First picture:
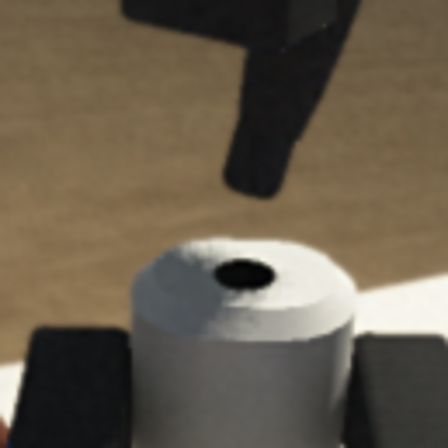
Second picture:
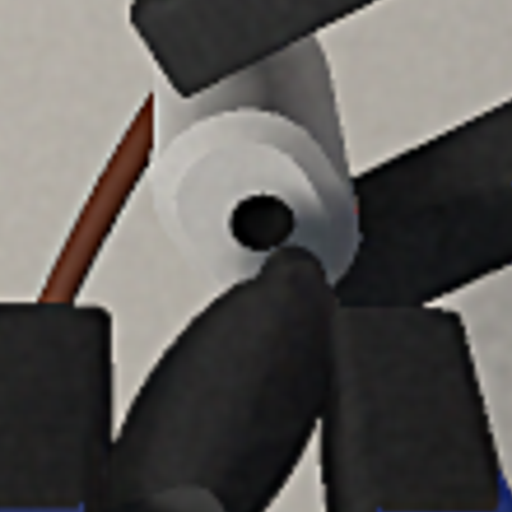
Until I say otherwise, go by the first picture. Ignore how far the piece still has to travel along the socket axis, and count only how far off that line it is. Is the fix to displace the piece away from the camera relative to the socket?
Yes
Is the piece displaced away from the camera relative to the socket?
No
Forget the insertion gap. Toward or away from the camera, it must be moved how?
Away from the camera
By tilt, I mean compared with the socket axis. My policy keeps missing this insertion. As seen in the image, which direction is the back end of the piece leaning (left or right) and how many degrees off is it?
Right, 13.3 degrees
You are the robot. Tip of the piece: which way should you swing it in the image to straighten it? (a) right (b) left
a
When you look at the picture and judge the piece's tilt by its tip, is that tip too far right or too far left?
The tip is too far left.
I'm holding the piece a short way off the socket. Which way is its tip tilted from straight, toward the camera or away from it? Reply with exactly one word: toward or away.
toward
